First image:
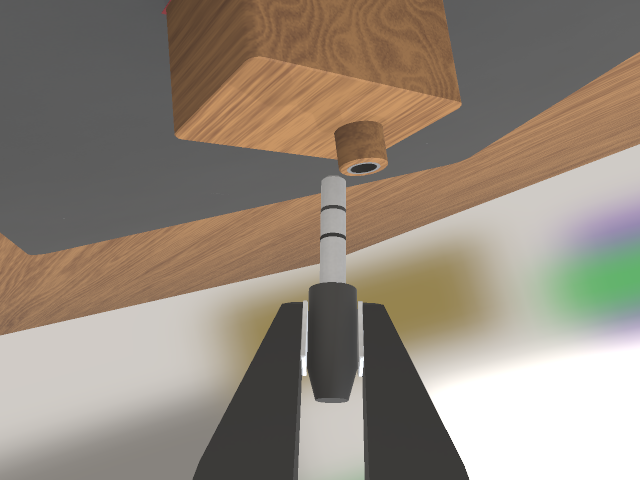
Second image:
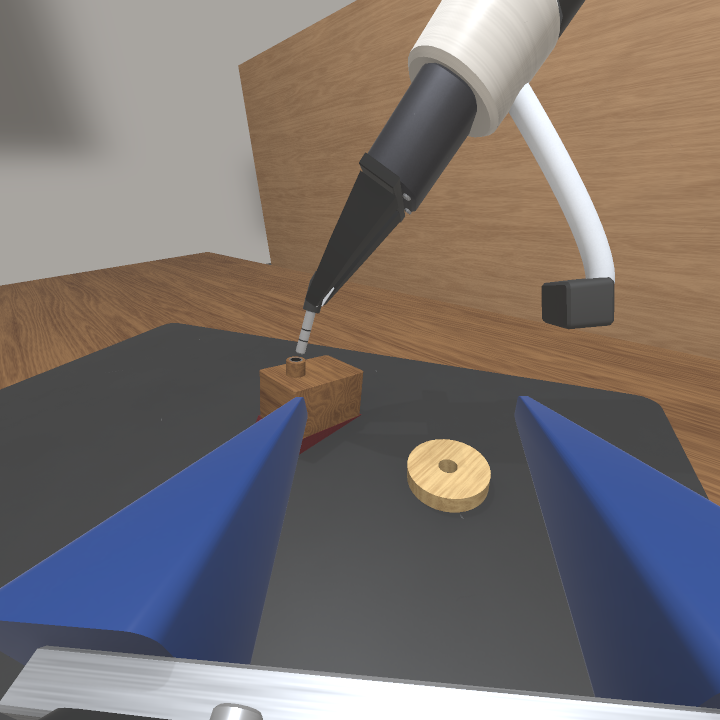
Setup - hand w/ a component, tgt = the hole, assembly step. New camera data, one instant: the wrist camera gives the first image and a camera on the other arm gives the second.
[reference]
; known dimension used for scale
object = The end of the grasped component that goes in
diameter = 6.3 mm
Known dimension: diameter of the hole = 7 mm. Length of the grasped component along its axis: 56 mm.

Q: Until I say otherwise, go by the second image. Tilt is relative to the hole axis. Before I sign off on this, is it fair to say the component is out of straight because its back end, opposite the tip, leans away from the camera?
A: Yes

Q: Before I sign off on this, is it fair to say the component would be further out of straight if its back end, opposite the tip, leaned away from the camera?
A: Yes

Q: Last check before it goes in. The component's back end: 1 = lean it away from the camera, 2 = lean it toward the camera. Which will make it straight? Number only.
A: 2

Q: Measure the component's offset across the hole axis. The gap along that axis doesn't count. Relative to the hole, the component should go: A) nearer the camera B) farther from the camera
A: A

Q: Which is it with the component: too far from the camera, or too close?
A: Too far from the camera, 7.6 mm.

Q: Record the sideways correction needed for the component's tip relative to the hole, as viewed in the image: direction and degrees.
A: Right, 13°

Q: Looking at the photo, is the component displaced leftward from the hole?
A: No
